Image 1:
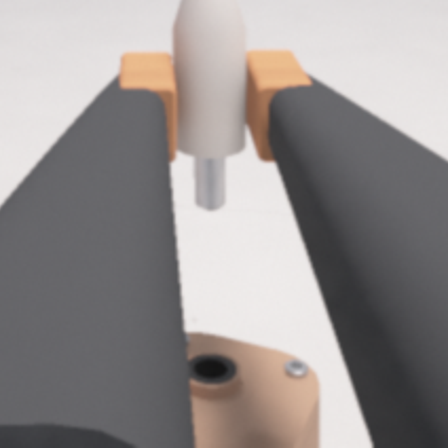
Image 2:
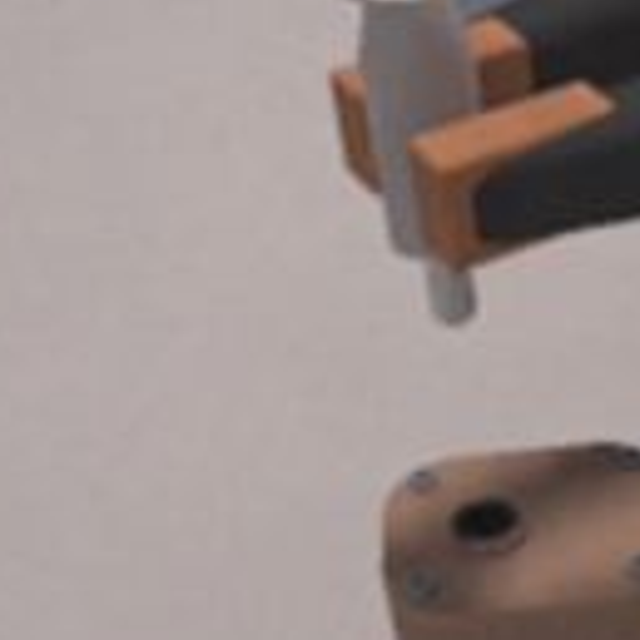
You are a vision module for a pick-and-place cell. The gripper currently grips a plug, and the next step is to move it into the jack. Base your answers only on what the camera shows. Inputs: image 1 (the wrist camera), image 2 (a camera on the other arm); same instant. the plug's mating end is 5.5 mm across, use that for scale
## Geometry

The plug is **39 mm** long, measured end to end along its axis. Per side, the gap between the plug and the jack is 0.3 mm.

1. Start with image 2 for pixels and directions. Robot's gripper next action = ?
It's lined up and straight, so push it straight in.
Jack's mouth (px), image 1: (210,368)
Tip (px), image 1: (210,206)
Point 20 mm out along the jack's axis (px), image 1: (209,262)
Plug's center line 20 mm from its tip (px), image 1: (209,94)
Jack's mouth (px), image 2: (486,521)
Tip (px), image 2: (455,318)
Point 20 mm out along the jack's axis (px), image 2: (466,392)
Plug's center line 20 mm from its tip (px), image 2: (430,157)
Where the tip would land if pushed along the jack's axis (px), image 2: (486,521)
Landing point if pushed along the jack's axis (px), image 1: (210,369)
